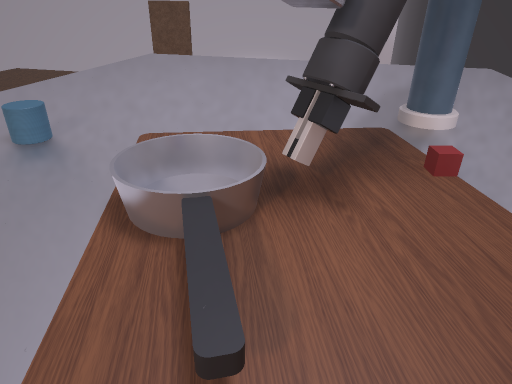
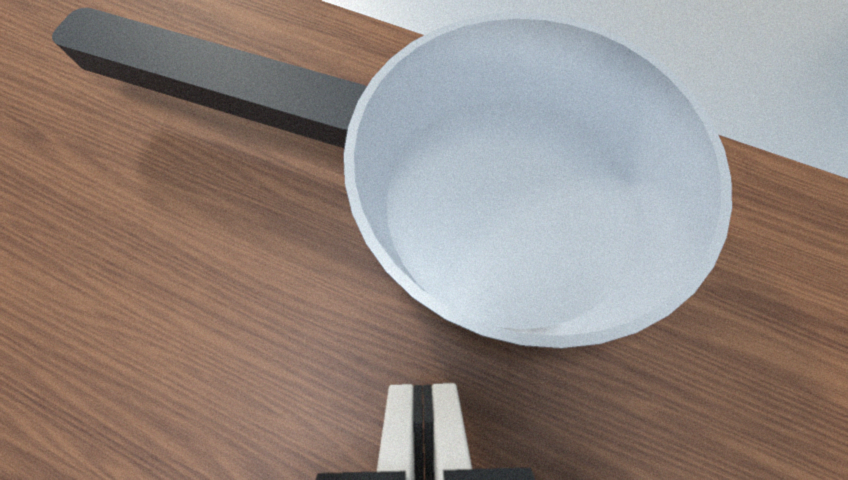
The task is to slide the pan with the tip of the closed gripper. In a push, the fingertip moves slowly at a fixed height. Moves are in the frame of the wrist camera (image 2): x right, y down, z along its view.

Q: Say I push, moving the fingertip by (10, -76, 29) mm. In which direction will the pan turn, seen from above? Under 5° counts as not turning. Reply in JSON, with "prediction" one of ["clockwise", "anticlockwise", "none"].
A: {"prediction": "clockwise"}
